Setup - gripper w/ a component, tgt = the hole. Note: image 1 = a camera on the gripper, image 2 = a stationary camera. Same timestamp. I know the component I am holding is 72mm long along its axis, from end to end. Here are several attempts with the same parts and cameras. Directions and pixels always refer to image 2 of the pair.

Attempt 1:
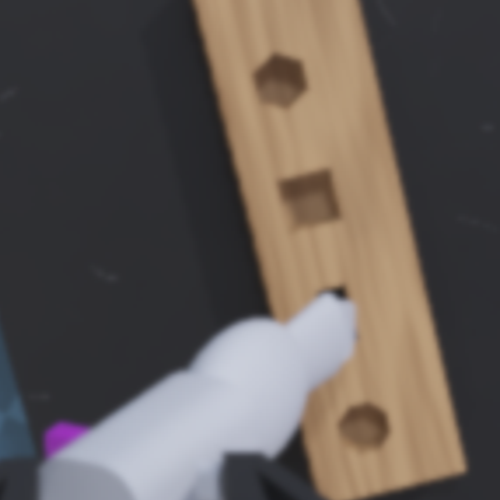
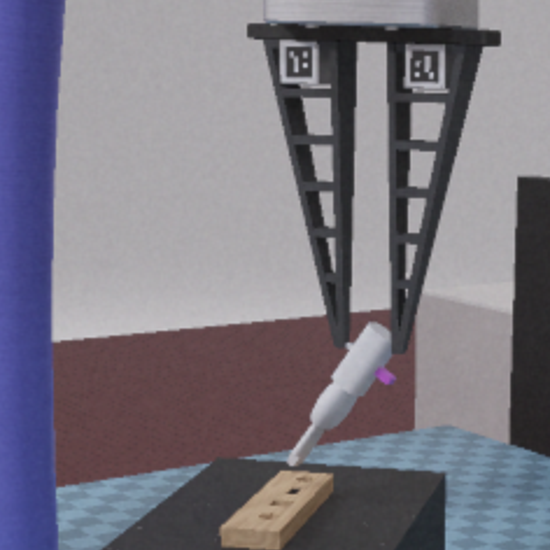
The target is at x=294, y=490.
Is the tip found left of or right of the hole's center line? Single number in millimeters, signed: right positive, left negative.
-0.5

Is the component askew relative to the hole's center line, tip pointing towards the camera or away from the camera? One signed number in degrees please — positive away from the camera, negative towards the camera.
+10
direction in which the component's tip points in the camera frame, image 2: [-0.58, 0.76, 0.29]

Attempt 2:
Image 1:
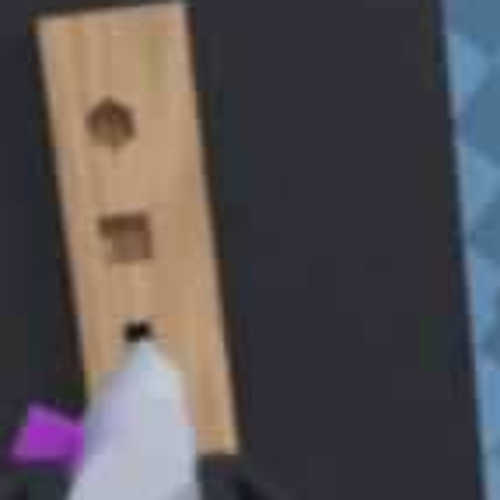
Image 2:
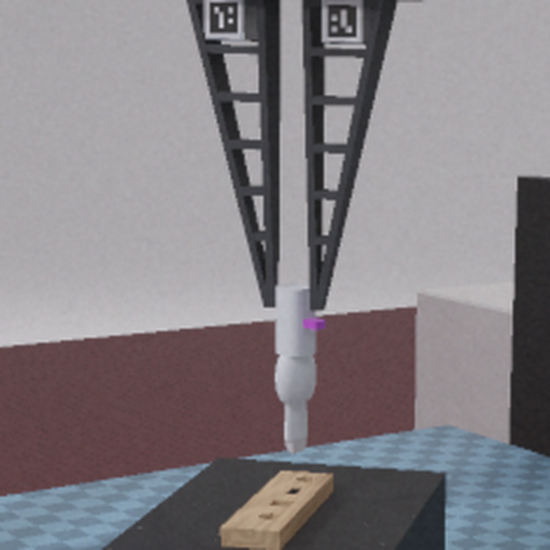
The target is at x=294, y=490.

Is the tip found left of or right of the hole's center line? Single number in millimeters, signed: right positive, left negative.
+1.0

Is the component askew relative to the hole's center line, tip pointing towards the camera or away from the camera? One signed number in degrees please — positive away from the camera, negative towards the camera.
0
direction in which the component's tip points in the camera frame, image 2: [-0.04, 0.96, 0.29]

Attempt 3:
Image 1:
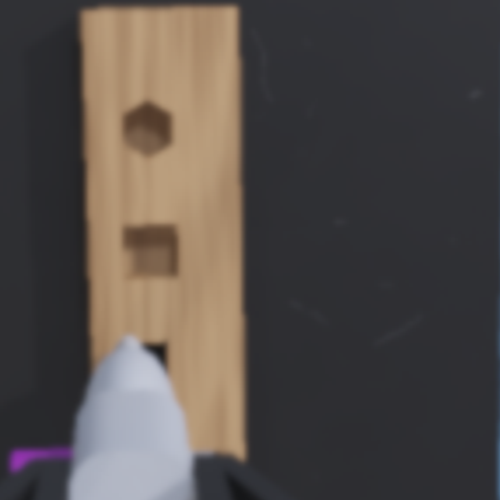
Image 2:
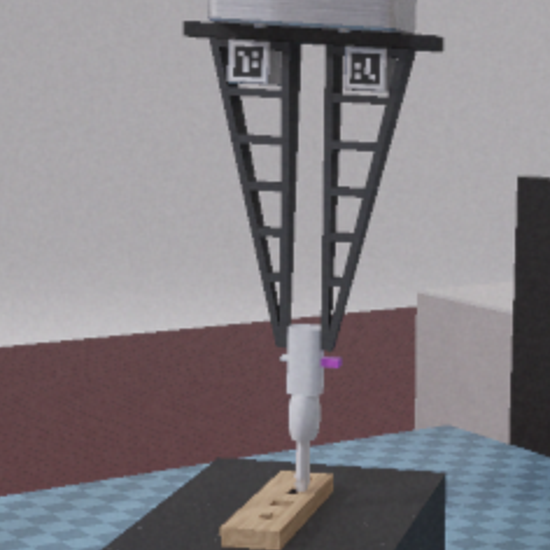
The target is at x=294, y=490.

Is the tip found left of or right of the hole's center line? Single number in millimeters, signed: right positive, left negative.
+3.5

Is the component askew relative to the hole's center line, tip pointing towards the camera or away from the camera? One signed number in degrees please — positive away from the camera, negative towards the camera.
-1
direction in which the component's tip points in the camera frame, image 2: [-0.06, 0.96, 0.26]

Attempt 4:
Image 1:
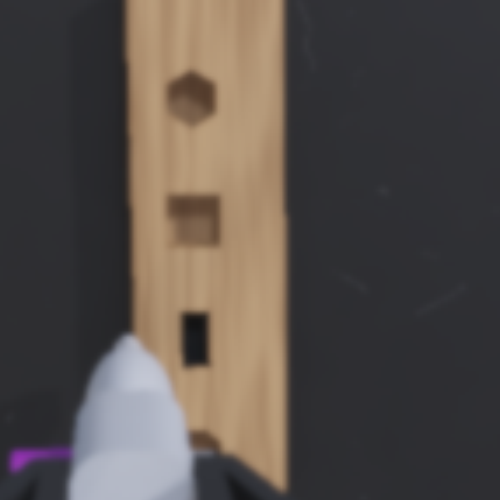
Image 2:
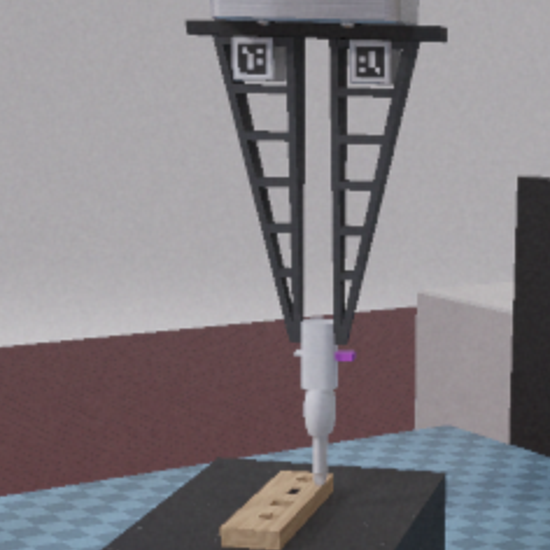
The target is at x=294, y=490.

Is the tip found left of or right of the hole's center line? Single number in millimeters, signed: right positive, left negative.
+11.5

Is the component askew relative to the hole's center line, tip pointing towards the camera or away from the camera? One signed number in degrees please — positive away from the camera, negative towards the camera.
0
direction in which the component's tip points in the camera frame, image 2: [-0.03, 0.96, 0.28]

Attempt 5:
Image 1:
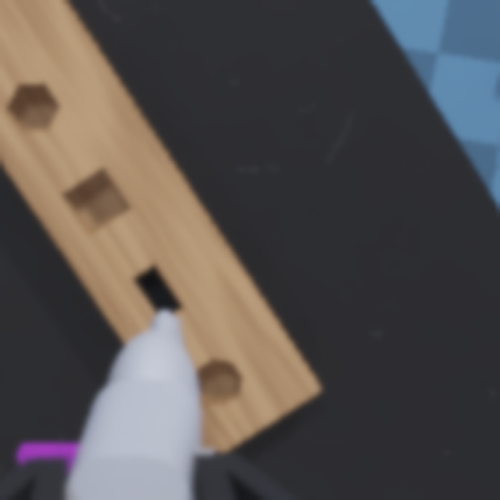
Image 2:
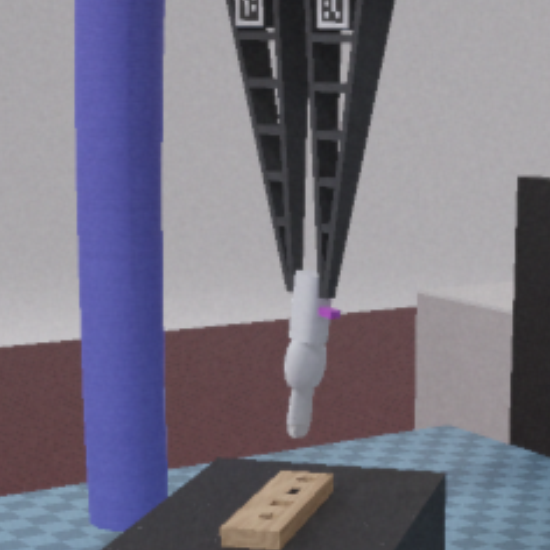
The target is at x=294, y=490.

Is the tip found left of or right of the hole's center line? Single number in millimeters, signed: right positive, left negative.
+1.6

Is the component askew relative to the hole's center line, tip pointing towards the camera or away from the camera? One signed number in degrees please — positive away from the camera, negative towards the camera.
+2
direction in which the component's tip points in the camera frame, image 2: [-0.15, 0.94, 0.30]

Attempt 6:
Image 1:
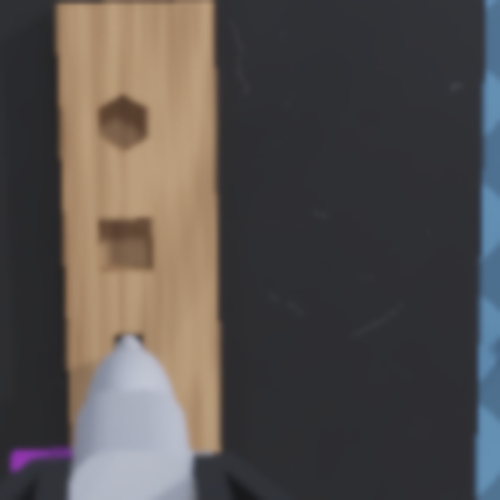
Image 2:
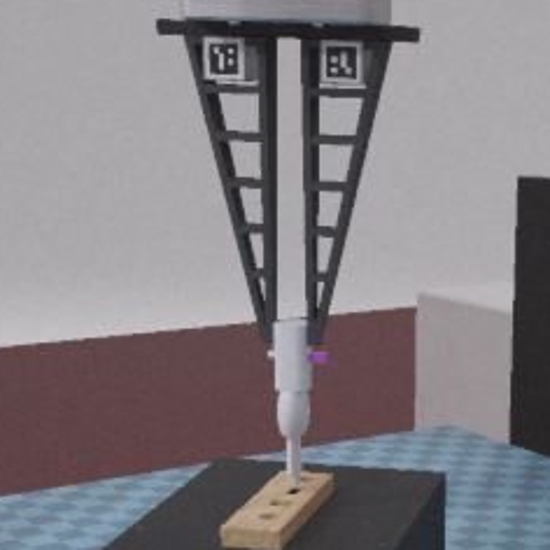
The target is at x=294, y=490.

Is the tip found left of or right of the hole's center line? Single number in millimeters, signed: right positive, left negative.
0.0

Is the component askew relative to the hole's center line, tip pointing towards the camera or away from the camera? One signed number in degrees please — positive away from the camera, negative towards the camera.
0
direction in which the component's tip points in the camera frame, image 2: [-0.03, 0.96, 0.29]
